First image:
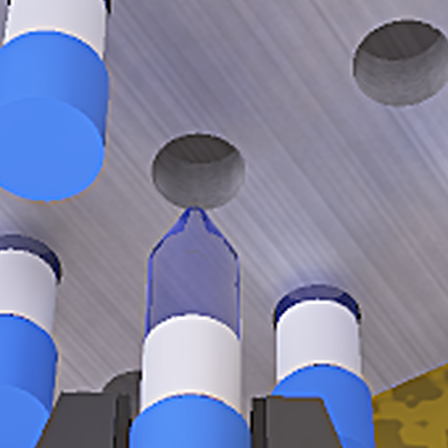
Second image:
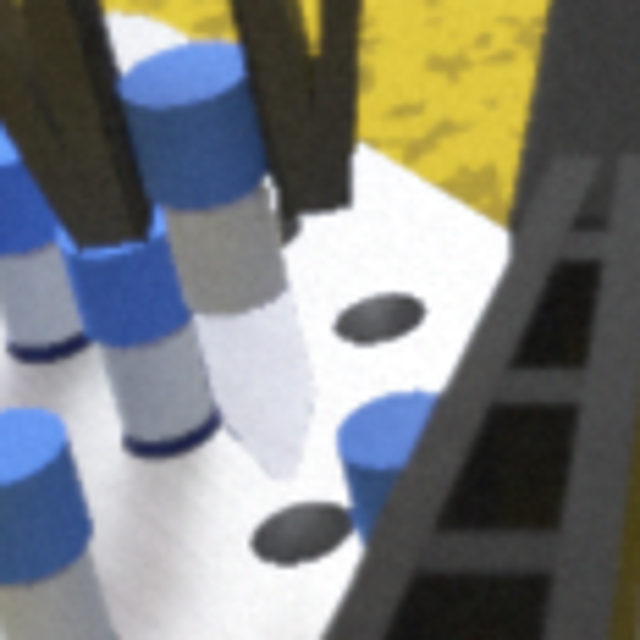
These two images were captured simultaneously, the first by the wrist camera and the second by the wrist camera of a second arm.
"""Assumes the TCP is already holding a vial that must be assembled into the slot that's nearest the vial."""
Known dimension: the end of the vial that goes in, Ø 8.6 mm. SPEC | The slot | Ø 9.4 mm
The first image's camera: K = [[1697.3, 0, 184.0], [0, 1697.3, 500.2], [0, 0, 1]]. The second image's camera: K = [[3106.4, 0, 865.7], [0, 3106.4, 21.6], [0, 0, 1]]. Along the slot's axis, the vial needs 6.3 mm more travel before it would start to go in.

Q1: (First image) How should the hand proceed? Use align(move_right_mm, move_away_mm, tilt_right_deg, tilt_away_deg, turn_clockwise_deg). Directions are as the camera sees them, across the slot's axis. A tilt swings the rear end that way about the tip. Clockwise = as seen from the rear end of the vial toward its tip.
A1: align(0.3, -0.2, 0, 0, 0)
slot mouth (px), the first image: (198, 172)
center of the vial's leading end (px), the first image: (195, 215)
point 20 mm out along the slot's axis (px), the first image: (195, 307)
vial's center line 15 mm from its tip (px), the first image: (192, 319)
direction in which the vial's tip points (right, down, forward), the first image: [0.02, -0.74, 0.67]
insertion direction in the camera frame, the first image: [0.02, -0.74, 0.67]
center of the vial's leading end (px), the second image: (284, 476)
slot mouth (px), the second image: (302, 532)
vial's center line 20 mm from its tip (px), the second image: (235, 280)
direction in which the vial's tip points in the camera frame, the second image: [0.11, 0.87, 0.48]
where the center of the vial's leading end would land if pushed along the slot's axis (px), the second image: (299, 534)
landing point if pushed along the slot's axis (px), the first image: (195, 174)
